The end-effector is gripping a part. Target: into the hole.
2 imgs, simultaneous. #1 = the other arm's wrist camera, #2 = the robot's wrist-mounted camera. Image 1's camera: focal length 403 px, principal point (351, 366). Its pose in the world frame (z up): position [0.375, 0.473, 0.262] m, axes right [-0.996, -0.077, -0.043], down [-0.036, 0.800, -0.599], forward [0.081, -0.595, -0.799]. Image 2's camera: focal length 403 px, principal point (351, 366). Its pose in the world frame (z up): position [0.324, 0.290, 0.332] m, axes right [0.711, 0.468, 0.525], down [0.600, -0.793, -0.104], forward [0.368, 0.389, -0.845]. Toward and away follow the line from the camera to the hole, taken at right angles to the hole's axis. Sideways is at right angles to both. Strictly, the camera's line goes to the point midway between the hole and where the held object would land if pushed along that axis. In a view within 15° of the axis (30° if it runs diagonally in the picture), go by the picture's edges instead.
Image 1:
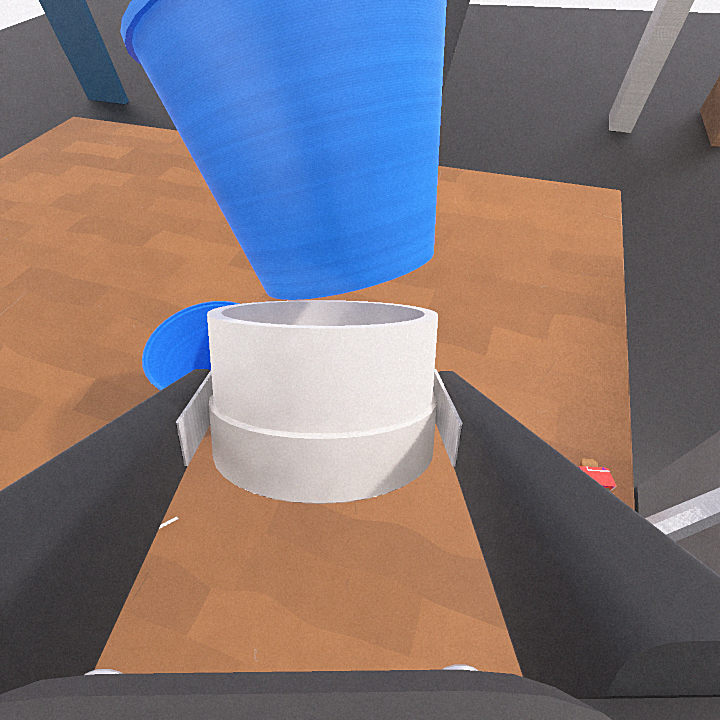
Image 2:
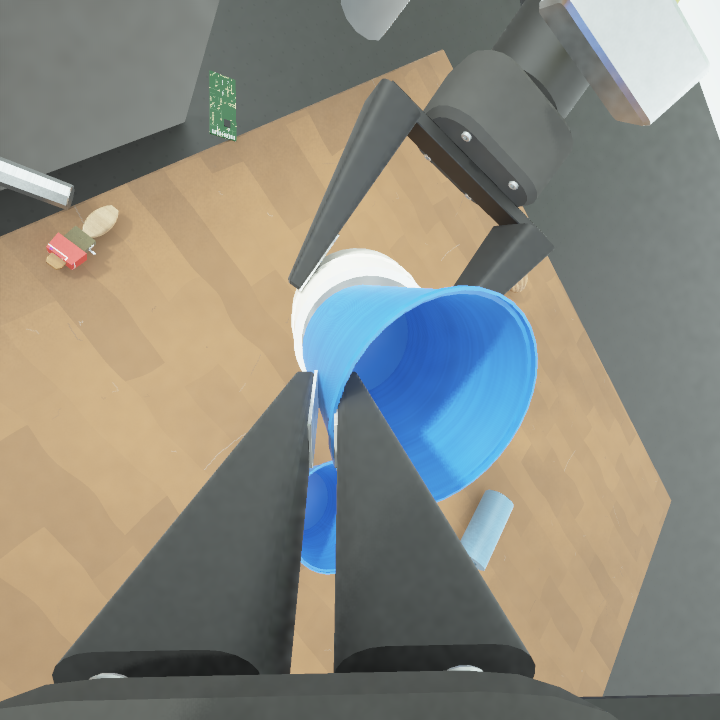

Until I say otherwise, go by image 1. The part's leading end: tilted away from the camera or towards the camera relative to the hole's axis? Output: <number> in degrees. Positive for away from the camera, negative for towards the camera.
11

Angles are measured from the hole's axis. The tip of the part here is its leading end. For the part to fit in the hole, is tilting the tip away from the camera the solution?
No

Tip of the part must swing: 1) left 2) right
1

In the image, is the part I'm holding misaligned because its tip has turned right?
Yes
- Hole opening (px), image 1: (324, 310)
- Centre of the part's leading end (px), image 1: (348, 269)
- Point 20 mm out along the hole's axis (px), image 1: (324, 246)
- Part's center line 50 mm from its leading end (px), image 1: (306, 85)
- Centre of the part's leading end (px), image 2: (358, 343)
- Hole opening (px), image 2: (367, 340)
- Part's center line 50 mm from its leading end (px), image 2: (418, 389)
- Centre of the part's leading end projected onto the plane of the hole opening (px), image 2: (354, 333)
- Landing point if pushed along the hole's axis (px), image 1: (347, 310)
